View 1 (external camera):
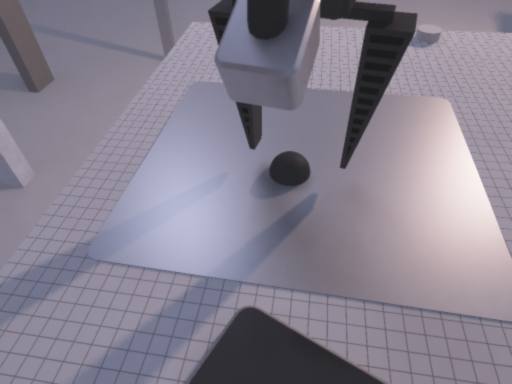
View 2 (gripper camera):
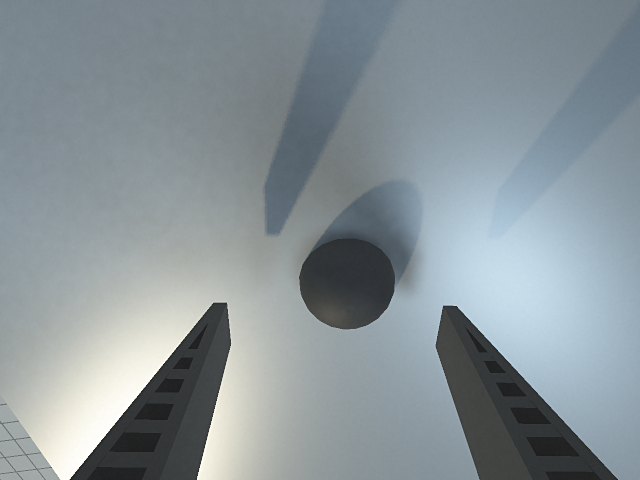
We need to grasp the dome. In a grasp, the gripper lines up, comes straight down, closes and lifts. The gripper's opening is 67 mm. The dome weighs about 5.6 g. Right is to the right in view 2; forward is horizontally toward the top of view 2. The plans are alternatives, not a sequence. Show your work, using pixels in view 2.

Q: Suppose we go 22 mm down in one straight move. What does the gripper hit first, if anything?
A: Path of the gripper's tip: (334, 325) to (332, 287)
Height above the table: 16 mm to -5 mm
After 17 mm, a finger hits the table at (442, 277).
Answer: The table

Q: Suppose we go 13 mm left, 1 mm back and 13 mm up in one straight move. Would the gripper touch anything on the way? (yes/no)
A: Path of the gripper's tip: (334, 325) to (290, 354)
Height above the table: 16 mm to 29 mm
Nothing is in the way.
Answer: no
